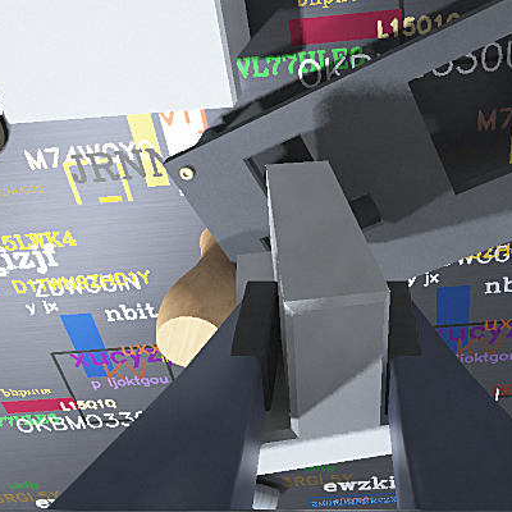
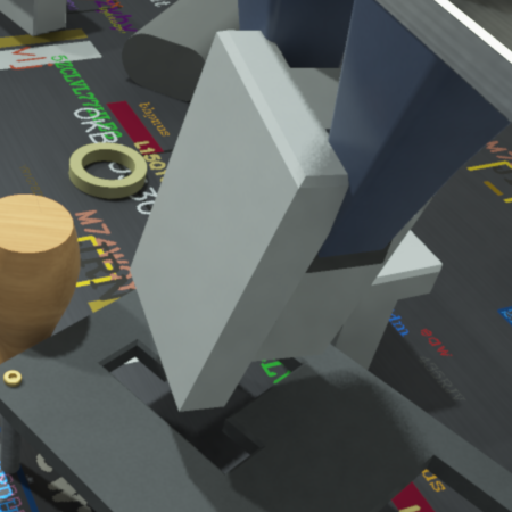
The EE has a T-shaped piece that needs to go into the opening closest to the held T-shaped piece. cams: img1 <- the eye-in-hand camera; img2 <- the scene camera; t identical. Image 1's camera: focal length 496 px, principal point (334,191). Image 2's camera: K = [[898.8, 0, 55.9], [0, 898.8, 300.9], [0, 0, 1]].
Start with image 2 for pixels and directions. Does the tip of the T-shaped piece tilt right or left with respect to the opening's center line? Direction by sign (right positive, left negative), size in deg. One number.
-9

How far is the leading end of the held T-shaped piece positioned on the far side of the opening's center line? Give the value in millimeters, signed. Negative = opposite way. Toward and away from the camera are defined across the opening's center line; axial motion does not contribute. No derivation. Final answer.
0.1

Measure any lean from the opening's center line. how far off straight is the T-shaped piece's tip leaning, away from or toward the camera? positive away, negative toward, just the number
+6°

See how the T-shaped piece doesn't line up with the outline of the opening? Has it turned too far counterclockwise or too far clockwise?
clockwise

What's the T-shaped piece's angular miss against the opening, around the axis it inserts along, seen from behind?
26 degrees clockwise

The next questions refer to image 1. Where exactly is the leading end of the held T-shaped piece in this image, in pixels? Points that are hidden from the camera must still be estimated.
(299,221)

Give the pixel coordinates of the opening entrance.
(302,198)

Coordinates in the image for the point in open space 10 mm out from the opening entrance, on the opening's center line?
(300,214)

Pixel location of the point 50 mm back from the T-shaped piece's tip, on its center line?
(325,331)

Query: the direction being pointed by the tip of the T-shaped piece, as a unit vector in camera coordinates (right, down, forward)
[-0.17, -0.39, 0.91]

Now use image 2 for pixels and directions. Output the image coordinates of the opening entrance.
(220,375)

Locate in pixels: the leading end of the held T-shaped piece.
(230,332)

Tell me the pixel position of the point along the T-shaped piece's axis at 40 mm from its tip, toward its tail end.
(299,206)

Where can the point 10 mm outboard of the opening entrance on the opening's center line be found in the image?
(228,344)

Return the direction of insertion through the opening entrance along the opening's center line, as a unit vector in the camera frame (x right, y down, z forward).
[-0.05, 0.73, 0.68]

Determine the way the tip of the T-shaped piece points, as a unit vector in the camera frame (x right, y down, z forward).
[-0.17, 0.61, 0.77]

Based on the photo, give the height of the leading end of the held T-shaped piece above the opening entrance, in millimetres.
13.6 mm

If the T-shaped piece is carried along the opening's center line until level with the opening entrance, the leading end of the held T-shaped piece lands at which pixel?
(219,374)

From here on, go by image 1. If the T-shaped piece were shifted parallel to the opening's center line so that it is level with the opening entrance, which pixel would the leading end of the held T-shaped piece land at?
(301,198)
